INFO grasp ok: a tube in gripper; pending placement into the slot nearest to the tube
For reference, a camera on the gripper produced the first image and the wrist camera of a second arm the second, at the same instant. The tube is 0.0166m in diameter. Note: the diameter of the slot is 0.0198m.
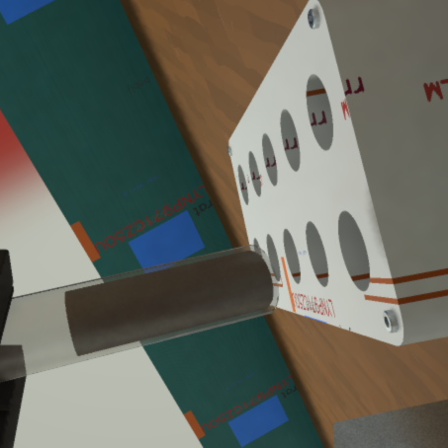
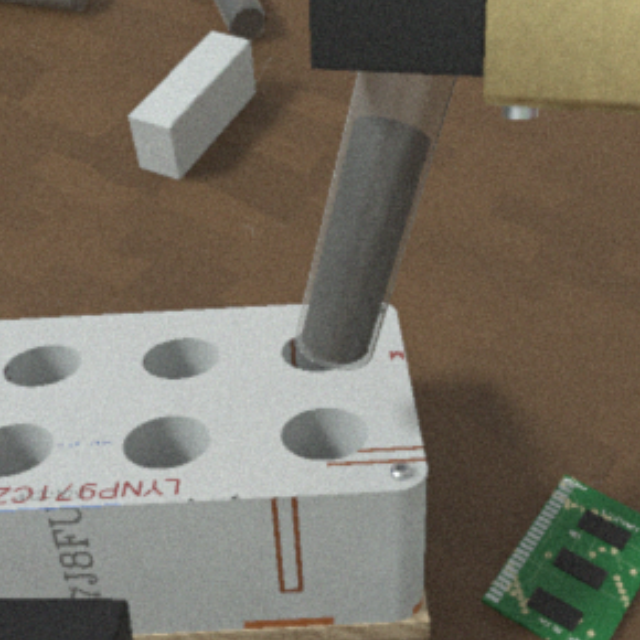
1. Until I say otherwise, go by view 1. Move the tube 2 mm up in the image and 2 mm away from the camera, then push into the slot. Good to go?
No. Swing the tube's rear end 2° up in the image and 15° away from the camera, pivoting on its tip. Then make that move, and slide it straight in.

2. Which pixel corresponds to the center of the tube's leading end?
[263, 277]

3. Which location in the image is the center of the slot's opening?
[353, 250]

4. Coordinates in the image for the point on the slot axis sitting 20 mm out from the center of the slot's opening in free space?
[272, 265]

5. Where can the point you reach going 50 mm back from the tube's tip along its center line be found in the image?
[57, 326]

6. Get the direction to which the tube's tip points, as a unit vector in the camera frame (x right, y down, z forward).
[0.95, -0.16, 0.26]

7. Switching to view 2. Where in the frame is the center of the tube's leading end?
[332, 349]

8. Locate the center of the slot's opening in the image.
[324, 433]

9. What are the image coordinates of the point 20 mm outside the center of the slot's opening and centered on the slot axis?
[321, 356]

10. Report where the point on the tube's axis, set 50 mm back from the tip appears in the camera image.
[396, 114]

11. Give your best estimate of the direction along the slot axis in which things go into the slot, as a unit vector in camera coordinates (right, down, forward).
[0.05, 0.81, 0.58]

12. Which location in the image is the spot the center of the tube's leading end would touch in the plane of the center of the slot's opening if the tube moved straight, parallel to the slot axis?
[336, 439]

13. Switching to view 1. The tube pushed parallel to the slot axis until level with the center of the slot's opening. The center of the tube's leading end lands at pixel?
[358, 260]
